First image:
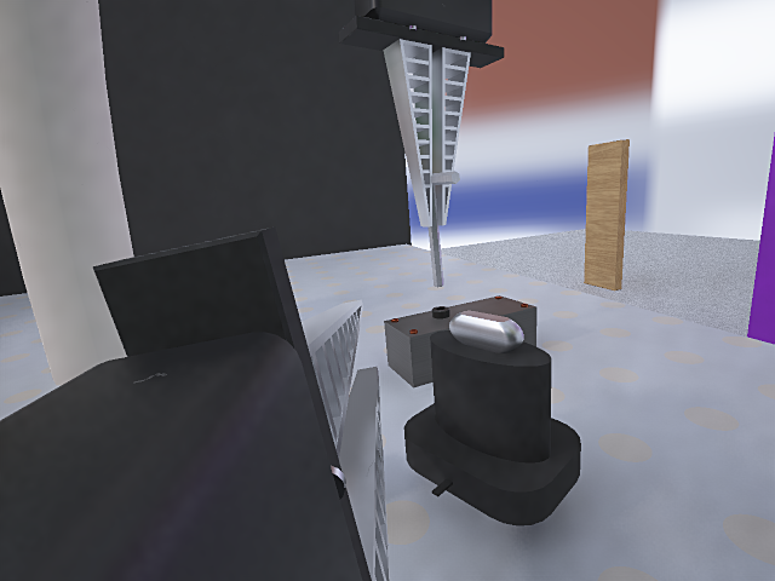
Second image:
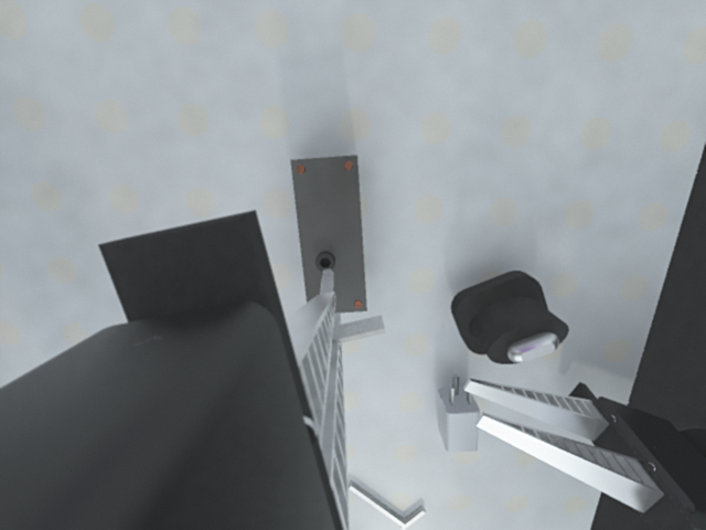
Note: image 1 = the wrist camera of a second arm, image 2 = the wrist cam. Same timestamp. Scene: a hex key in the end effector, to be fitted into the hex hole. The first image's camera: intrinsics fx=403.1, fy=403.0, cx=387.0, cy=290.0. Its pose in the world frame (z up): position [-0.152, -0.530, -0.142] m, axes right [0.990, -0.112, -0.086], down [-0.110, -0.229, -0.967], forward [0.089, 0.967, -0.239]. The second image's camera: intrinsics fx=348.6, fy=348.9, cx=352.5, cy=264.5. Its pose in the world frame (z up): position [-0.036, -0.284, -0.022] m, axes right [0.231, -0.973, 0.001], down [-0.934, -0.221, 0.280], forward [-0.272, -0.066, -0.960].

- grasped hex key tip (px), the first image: [439, 285]
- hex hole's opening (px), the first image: [440, 308]
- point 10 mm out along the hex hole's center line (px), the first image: [439, 294]
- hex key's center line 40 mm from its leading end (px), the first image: [433, 223]
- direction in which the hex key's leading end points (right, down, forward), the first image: [0.13, 0.95, 0.29]
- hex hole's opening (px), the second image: [325, 263]
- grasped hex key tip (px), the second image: [328, 273]
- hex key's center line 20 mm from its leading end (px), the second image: [326, 288]
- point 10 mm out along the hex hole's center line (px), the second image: [323, 267]
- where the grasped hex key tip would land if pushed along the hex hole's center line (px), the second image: [329, 265]
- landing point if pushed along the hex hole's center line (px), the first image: [440, 310]
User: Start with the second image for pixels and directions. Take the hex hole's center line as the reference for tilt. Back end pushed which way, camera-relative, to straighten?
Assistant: Toward the camera.
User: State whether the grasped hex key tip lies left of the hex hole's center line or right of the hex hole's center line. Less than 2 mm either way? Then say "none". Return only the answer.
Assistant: right
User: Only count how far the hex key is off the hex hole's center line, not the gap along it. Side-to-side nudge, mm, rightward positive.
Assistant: -3.1 mm
